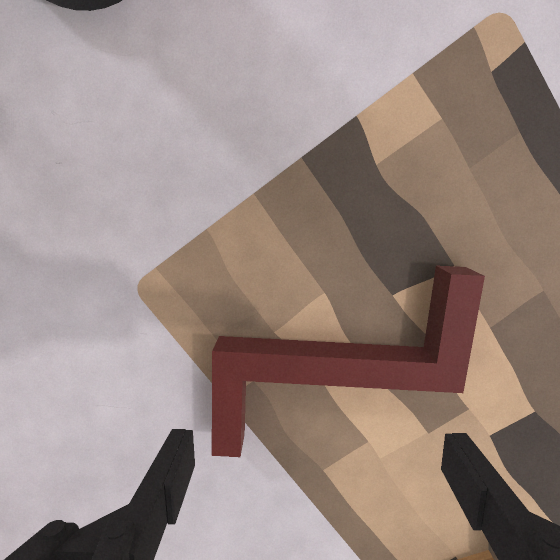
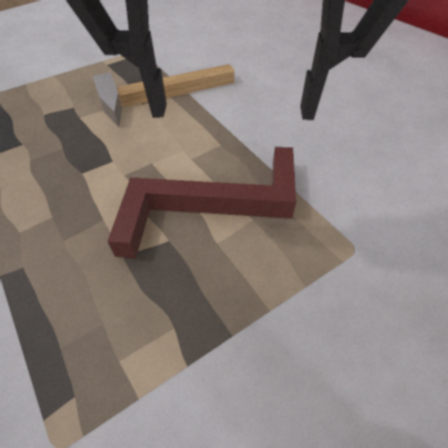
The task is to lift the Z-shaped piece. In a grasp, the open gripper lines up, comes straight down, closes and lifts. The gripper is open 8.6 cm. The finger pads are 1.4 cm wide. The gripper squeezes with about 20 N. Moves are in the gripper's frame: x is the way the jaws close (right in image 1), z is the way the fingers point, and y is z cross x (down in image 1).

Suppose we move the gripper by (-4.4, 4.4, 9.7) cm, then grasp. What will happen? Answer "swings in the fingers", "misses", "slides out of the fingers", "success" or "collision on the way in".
success

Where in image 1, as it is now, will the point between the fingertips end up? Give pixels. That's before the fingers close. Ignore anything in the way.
(235, 404)
